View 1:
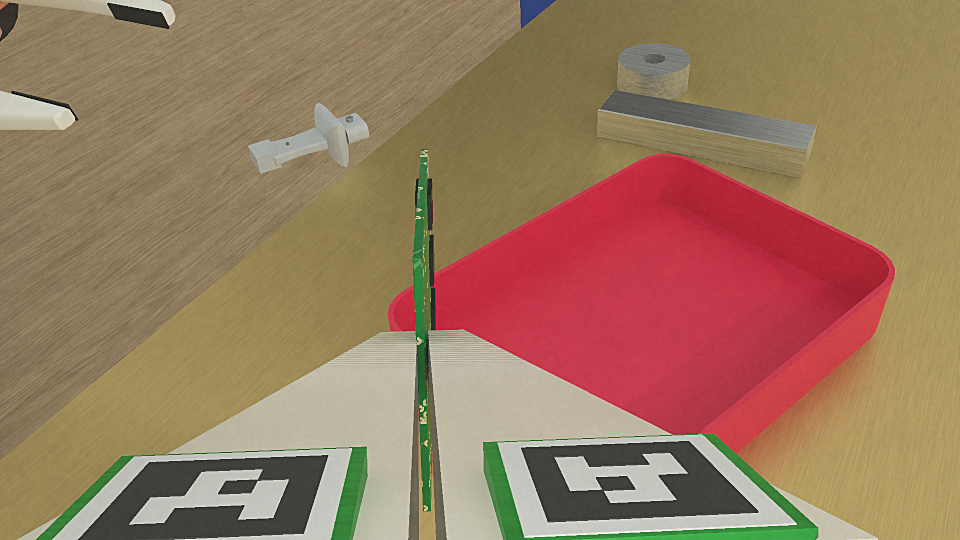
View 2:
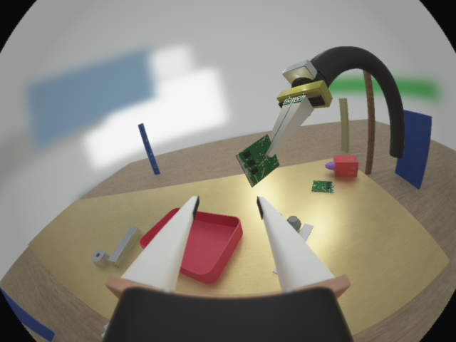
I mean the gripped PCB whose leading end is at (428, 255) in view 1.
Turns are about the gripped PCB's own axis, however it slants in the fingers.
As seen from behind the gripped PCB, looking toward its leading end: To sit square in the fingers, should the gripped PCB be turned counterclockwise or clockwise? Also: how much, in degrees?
1 degree clockwise
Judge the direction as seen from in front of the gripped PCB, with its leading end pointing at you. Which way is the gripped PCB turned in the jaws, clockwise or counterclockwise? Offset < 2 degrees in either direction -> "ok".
ok
